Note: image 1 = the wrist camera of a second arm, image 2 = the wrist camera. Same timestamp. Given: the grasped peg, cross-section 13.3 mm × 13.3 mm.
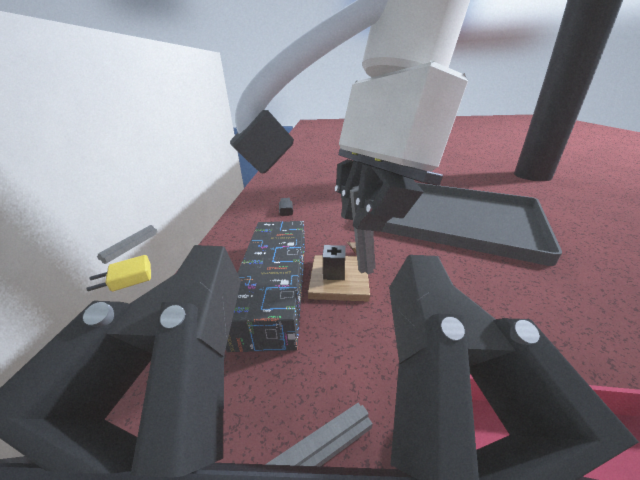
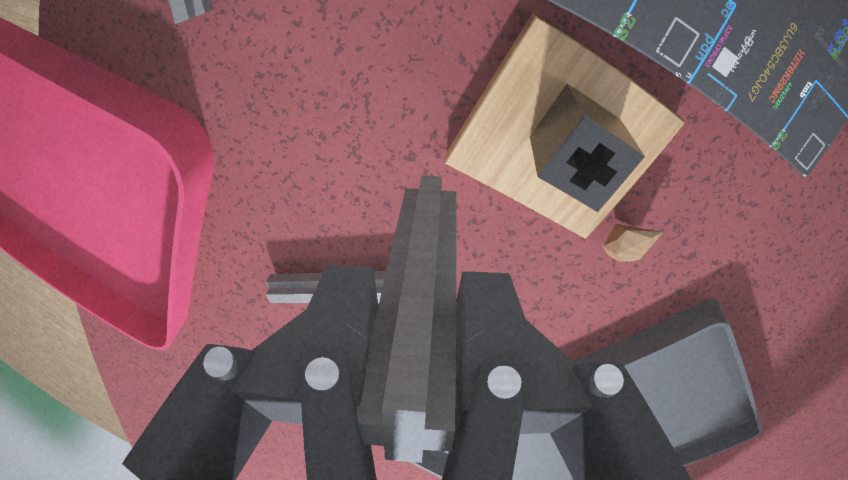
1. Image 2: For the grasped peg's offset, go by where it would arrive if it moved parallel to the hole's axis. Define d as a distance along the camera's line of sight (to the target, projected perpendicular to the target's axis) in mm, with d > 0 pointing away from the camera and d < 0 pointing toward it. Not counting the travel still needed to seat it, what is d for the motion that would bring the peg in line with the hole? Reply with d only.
-3.1
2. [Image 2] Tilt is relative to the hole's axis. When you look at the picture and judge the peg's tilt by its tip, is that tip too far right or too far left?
The tip is too far left.
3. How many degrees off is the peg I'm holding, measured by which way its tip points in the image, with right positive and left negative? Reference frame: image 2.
-5°
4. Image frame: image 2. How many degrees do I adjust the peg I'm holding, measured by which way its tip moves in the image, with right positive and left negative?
5°
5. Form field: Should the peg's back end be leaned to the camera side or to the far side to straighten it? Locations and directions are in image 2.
The back end should be leaned 5° to the far side.
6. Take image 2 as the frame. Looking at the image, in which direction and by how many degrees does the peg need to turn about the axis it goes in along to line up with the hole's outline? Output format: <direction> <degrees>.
clockwise 25
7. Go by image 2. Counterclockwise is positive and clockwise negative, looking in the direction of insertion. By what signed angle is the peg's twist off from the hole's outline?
+25°
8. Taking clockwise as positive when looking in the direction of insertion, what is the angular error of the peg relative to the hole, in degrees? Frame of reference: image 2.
-25°
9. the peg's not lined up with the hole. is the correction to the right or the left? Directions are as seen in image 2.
to the right
